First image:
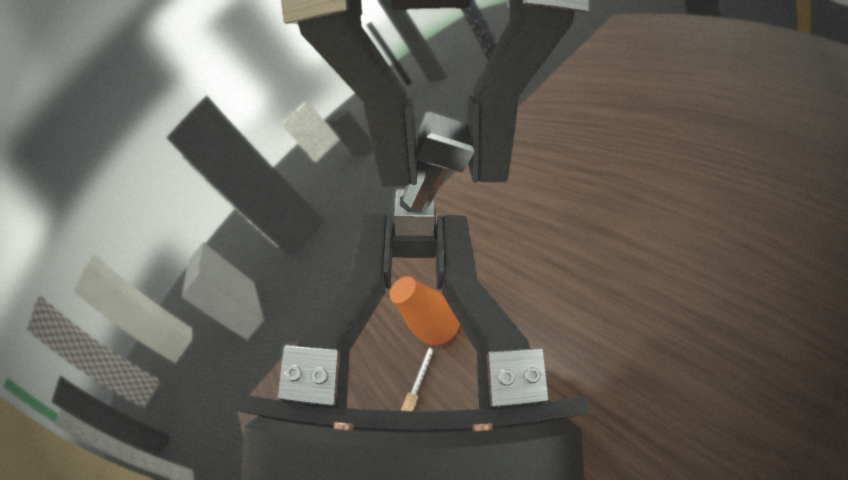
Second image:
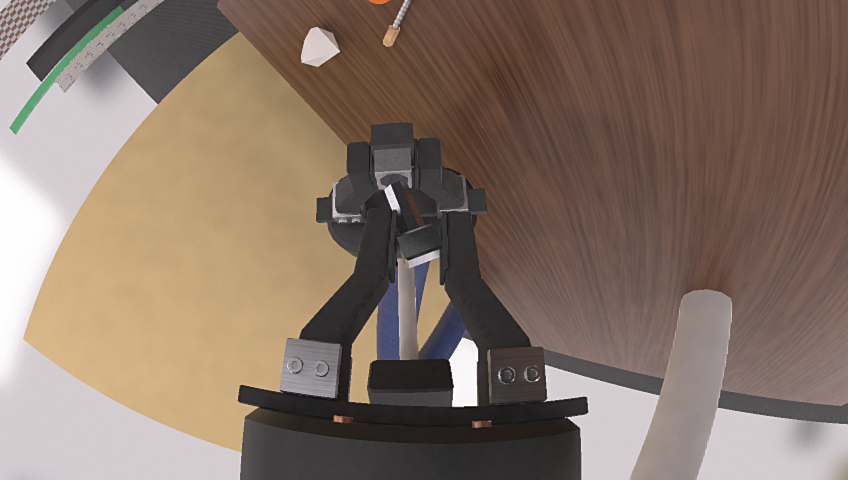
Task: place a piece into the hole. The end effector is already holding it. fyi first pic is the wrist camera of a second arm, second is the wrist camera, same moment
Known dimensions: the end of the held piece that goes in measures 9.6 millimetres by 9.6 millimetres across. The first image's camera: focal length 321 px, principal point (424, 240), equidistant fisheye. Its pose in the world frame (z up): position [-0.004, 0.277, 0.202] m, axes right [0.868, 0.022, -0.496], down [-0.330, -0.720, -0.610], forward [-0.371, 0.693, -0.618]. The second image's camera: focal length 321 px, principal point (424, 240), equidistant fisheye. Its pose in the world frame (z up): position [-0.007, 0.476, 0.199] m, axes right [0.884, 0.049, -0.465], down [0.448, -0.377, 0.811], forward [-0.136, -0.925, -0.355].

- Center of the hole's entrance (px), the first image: (414, 201)
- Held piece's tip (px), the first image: (416, 200)
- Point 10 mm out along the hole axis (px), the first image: (415, 180)
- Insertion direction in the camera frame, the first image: [-0.03, 0.64, 0.77]
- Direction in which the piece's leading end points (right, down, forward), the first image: [-0.34, 0.59, 0.73]
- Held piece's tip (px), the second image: (395, 187)
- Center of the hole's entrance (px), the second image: (394, 180)
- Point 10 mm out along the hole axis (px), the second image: (394, 203)
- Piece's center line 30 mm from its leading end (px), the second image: (422, 255)
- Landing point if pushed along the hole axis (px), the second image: (395, 182)
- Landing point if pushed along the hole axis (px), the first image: (416, 204)
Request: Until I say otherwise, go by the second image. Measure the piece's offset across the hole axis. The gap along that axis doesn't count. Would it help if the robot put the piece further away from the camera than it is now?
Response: No
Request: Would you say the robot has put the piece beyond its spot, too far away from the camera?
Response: Yes
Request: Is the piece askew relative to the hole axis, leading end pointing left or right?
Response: Left
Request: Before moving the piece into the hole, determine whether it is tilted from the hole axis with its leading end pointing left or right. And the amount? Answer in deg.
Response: Left, 18.0 degrees
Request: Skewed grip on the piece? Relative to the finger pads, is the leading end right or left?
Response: Left
